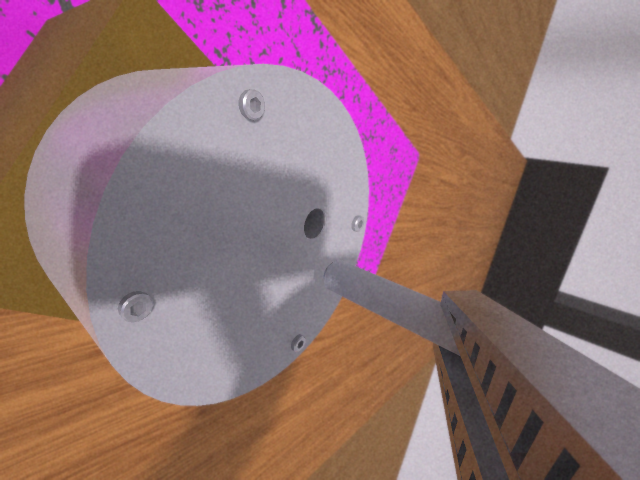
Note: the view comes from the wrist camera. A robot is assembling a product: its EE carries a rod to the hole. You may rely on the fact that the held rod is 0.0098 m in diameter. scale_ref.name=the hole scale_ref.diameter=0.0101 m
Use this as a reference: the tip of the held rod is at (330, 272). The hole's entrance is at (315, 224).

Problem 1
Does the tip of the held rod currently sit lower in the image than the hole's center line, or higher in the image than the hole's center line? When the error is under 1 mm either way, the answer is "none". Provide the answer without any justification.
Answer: lower

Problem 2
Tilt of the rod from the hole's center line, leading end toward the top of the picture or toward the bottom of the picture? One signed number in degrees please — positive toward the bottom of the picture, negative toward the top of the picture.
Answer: -0.4

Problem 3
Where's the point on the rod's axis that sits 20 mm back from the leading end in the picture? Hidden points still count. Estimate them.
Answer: (386, 298)

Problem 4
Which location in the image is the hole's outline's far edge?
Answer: (323, 228)

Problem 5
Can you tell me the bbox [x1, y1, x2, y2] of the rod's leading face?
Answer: [323, 263, 336, 282]

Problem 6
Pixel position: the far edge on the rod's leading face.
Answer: (335, 274)

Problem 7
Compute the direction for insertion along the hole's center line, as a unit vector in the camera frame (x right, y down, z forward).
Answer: [-0.75, -0.30, 0.59]

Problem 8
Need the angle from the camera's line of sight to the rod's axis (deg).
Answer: 57.3

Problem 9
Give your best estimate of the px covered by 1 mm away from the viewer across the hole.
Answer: 1.9

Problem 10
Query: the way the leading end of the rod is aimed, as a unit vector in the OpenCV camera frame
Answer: [-0.73, -0.30, 0.61]

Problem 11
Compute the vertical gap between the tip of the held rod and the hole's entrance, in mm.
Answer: 10.4

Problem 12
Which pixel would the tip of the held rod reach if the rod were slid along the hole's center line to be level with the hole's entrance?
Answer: (305, 261)

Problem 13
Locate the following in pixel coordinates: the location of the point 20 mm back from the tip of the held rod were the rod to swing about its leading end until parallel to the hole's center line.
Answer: (387, 298)
